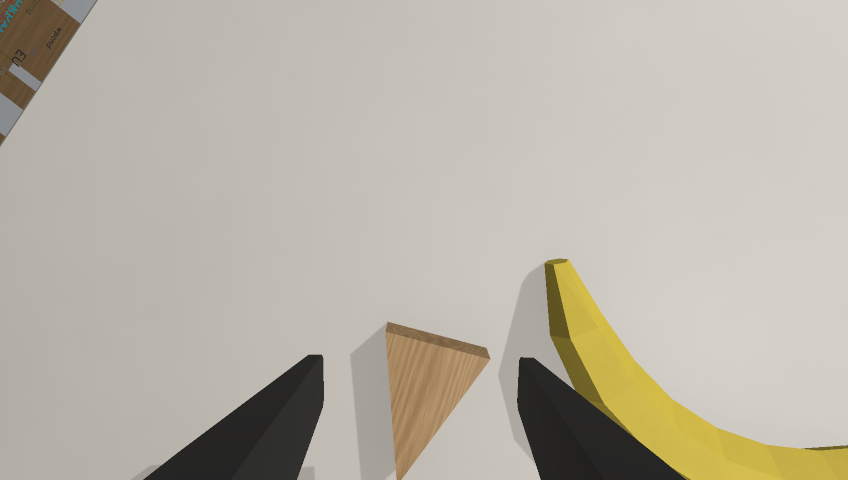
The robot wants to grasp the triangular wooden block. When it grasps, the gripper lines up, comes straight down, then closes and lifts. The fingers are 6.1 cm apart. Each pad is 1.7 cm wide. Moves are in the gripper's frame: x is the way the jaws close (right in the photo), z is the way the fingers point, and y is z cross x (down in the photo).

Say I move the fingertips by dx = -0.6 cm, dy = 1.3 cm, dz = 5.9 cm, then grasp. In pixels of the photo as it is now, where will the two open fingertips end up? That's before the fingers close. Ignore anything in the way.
[339, 346] and [476, 348]

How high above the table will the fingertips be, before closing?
0.2 cm

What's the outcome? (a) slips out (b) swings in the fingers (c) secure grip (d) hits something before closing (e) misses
d

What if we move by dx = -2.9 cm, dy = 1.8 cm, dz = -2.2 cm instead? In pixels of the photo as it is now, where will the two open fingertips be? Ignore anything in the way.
[199, 473] and [423, 476]

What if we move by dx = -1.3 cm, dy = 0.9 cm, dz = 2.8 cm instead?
[306, 367] and [467, 370]

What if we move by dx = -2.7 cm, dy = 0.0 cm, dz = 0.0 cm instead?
[237, 377] and [431, 380]

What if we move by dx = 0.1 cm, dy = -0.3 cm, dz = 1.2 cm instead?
[335, 353] and [515, 356]

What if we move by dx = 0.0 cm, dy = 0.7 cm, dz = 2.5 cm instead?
[338, 366] and [503, 368]
